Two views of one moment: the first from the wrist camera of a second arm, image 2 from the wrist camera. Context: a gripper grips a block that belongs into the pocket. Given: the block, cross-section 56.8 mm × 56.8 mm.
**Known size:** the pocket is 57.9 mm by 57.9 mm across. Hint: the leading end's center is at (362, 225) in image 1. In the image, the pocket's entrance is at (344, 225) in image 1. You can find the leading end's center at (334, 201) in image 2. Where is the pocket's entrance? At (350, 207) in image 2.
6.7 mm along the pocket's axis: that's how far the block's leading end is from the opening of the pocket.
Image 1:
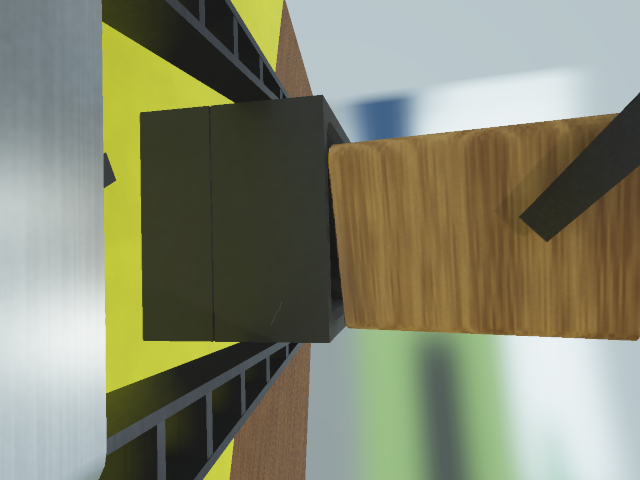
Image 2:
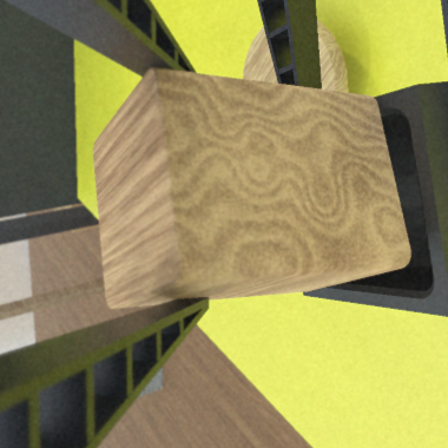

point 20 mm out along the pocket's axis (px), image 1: (400, 222)
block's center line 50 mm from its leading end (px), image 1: (516, 218)
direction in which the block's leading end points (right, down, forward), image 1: [-0.93, 0.03, 0.37]
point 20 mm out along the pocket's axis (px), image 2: (307, 218)
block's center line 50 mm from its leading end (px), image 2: (209, 199)
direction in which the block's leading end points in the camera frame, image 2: [0.88, 0.00, 0.47]
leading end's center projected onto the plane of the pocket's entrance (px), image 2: (348, 197)
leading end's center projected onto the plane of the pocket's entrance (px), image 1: (343, 225)

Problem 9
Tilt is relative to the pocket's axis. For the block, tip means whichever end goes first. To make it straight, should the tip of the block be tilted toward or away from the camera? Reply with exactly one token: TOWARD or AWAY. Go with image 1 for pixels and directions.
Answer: TOWARD

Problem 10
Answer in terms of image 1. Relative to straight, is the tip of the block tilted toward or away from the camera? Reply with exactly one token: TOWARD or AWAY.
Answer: AWAY

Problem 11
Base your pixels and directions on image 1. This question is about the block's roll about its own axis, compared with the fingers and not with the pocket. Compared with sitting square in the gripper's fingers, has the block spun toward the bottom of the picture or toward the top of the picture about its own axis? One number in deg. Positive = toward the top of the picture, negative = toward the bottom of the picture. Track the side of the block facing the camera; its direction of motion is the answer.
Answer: -14

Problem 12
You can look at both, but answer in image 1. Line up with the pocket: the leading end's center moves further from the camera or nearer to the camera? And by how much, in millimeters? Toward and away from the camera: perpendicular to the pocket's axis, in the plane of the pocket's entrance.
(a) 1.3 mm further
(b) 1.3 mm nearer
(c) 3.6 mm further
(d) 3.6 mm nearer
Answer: c

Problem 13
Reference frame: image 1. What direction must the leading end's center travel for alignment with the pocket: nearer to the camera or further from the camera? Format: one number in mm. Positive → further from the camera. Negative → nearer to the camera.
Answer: 3.6

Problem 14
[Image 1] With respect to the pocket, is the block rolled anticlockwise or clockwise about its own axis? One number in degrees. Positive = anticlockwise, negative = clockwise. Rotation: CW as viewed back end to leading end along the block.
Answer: 14

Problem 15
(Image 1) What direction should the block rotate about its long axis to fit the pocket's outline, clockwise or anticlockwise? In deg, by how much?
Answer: clockwise, 14 degrees
